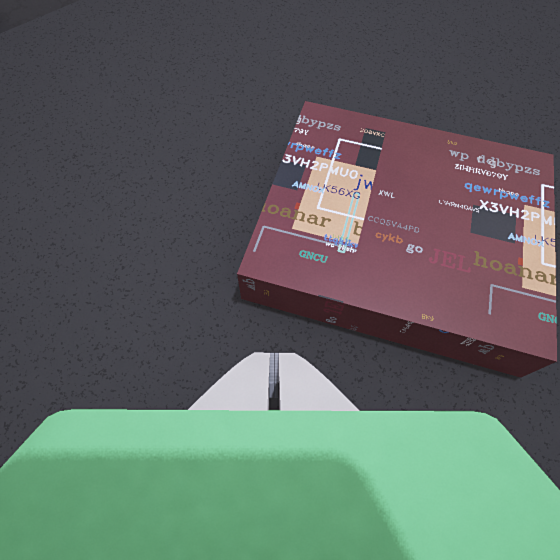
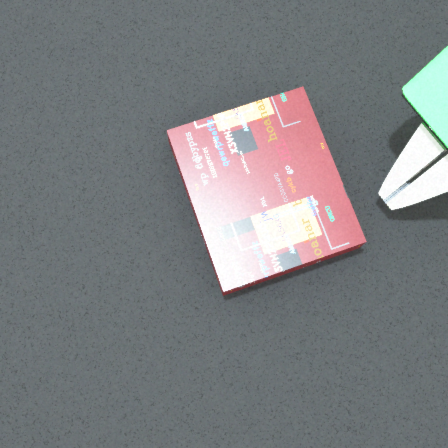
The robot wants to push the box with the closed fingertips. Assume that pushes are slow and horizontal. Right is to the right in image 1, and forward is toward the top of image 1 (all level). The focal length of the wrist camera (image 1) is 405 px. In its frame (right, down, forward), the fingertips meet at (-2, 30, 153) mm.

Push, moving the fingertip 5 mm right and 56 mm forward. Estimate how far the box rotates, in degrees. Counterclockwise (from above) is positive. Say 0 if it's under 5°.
-17
